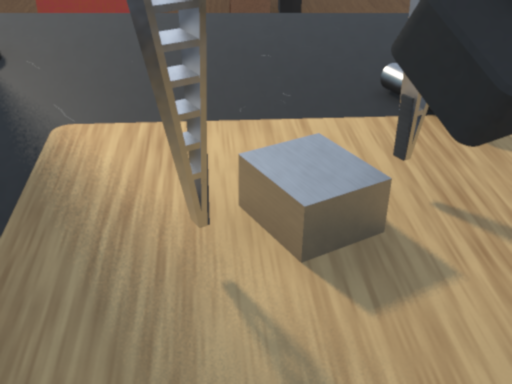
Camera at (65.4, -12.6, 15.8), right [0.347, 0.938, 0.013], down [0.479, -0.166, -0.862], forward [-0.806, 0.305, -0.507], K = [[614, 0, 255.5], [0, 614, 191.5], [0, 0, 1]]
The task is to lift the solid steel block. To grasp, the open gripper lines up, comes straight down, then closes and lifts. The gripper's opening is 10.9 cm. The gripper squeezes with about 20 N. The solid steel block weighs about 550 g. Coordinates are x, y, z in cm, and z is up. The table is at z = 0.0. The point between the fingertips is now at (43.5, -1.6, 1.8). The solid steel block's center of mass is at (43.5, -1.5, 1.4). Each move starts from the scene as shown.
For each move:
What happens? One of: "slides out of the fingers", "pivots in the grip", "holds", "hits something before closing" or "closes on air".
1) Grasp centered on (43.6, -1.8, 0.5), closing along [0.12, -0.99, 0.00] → holds
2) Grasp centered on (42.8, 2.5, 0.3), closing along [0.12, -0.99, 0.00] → hits something before closing
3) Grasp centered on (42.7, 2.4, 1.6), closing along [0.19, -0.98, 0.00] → hits something before closing
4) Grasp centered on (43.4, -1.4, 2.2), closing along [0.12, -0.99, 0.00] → holds
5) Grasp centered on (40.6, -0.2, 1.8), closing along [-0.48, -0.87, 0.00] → slides out of the fingers
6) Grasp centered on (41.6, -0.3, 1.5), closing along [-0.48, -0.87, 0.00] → slides out of the fingers
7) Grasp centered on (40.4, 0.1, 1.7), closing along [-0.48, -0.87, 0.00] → slides out of the fingers
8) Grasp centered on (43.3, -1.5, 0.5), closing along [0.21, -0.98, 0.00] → holds
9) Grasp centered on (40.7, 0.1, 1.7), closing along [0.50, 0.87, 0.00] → slides out of the fingers
